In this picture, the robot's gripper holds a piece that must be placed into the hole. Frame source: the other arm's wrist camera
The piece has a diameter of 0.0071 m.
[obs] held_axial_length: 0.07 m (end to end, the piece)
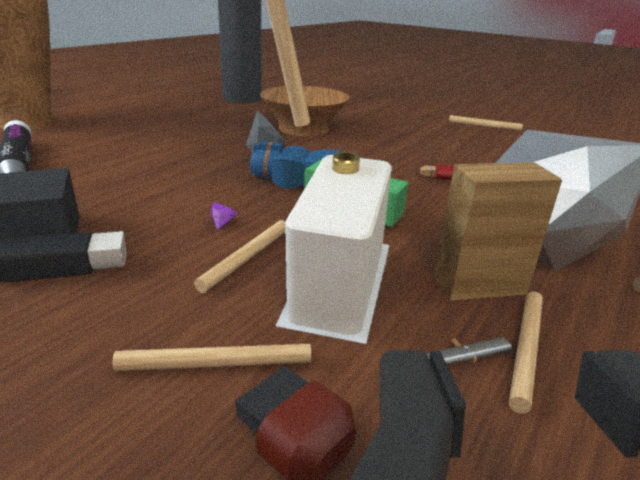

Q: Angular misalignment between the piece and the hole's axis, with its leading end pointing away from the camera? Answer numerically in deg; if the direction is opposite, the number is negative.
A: 2
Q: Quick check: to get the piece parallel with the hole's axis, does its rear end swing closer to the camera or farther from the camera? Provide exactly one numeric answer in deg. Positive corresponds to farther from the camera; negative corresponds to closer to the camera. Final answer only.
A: 2
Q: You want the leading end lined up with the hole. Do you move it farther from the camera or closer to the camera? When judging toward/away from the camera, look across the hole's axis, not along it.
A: closer
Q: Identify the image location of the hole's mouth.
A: (346, 156)
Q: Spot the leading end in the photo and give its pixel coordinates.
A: (302, 123)
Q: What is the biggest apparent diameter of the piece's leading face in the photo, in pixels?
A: 16 px
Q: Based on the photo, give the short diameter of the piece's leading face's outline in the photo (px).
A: 6 px
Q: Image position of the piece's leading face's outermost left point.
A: (294, 124)
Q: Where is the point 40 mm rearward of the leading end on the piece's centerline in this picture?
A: (281, 29)
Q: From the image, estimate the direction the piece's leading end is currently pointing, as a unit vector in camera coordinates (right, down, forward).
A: [0.19, 0.80, 0.58]
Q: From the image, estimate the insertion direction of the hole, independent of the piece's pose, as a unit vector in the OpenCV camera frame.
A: [-0.02, 0.82, 0.57]
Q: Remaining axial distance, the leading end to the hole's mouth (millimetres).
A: 9.2 mm
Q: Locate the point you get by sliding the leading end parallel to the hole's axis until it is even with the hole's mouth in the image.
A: (302, 142)
